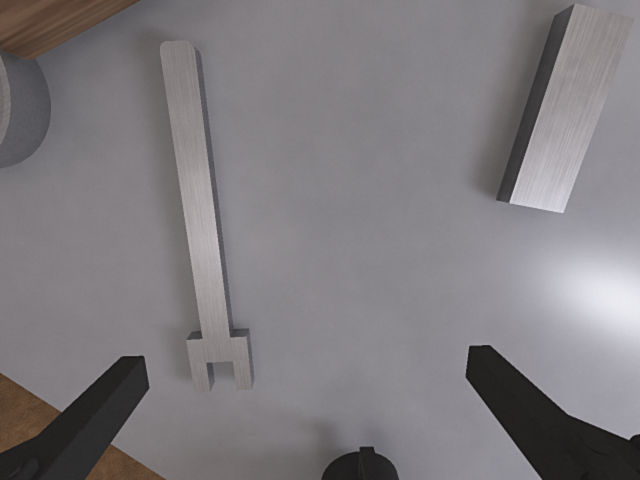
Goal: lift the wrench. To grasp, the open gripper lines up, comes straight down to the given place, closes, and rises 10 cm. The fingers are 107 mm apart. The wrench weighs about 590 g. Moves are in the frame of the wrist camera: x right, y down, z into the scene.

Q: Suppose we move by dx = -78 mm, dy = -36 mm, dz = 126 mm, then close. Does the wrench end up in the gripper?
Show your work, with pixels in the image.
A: Open fingertips: (137, 250) and (282, 247)
Their height above the table: 4 mm
Way in: clear.
The fingers overlap it by 8 mm from their tips.
Width at the pads: 21 mm
Once gripped, the pads press on it head-on.
Weight: about 590 g
Center of mass: (207, 254), 4 mm horizontally from the middle of where it's gripped
The pads can hold that.
Answer: Yes.
